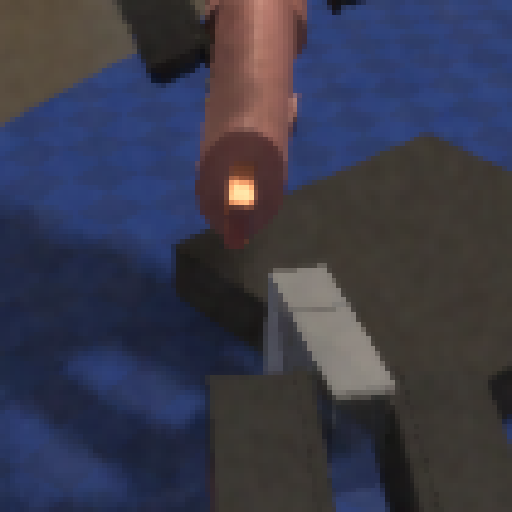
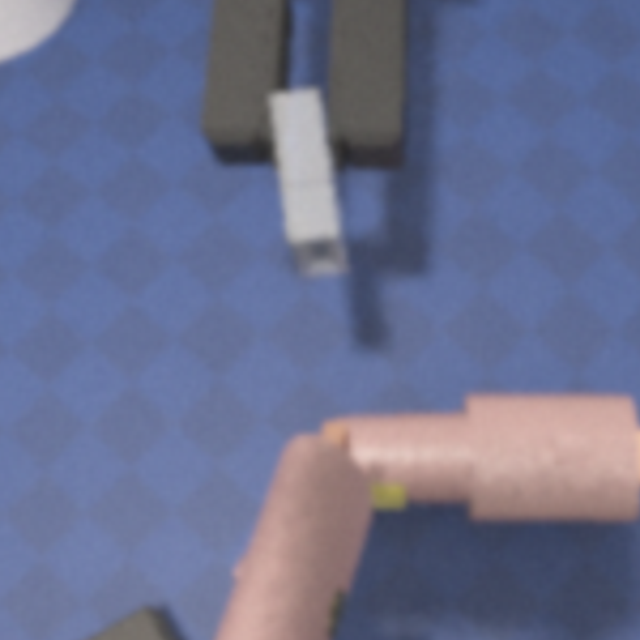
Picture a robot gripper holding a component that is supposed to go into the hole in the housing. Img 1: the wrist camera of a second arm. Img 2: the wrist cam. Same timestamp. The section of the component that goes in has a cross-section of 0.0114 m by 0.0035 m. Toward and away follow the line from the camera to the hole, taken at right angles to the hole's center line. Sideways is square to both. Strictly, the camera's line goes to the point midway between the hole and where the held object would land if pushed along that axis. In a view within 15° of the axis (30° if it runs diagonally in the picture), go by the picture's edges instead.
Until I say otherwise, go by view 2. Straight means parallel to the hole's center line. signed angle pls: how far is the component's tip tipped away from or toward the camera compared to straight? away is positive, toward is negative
+22°
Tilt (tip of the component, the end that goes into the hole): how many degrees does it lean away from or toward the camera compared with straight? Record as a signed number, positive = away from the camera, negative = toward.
22°
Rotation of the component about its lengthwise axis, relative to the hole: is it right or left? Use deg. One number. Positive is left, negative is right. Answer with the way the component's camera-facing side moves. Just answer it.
2
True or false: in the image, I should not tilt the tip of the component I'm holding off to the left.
False
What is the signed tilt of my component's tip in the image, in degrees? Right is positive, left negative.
18°
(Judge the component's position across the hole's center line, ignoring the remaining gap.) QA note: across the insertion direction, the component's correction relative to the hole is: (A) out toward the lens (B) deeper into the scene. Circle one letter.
A
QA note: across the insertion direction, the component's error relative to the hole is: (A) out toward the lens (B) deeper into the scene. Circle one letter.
B
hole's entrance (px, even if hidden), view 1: x=294, y=318
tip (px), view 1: x=236, y=227
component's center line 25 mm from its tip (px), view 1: x=247, y=113
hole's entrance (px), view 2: x=319, y=257
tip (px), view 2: x=340, y=443
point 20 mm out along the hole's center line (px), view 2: x=331, y=374
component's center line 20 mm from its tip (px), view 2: x=305, y=552
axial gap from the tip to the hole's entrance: 30 mm
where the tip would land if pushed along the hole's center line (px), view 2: x=323, y=263
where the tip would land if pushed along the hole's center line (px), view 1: x=291, y=334
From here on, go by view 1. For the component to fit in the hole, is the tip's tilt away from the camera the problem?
Yes
